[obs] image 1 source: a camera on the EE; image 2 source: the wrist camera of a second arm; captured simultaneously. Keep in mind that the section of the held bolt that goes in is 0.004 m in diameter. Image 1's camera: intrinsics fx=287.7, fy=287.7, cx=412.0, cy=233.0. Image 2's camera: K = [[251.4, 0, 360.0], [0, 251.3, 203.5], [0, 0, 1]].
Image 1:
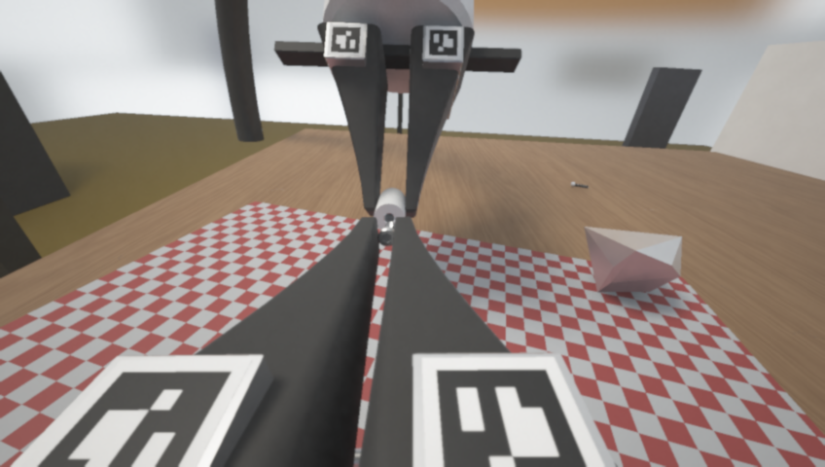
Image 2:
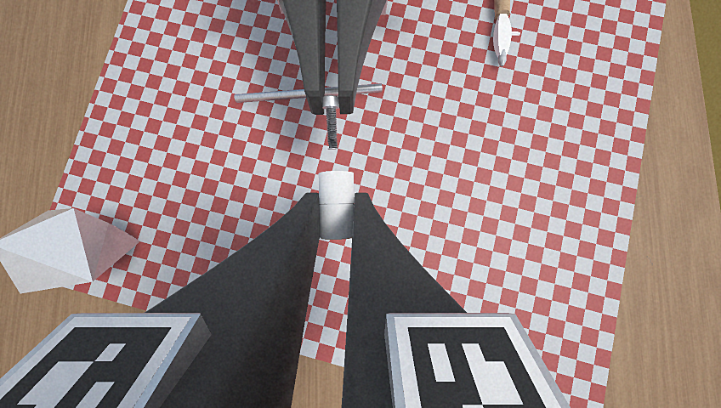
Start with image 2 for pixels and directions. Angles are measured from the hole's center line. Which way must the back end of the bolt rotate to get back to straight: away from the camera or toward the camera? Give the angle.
Away from the camera, 11.0°
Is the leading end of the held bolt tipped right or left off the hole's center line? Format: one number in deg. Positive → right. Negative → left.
+1.1
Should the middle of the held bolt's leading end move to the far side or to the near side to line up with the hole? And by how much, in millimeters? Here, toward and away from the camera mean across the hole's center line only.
0.2 mm to the far side
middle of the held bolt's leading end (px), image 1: [390, 226]
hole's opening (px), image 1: [389, 218]
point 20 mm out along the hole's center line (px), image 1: [385, 238]
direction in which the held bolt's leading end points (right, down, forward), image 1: [-0.01, -0.23, 0.97]
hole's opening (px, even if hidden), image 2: [336, 173]
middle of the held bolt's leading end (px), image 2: [332, 149]
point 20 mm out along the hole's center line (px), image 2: [334, 121]
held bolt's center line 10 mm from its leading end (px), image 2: [331, 121]
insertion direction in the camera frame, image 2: [0.02, 1.00, -0.02]
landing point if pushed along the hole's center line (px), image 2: [333, 173]
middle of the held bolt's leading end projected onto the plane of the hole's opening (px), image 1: [391, 217]
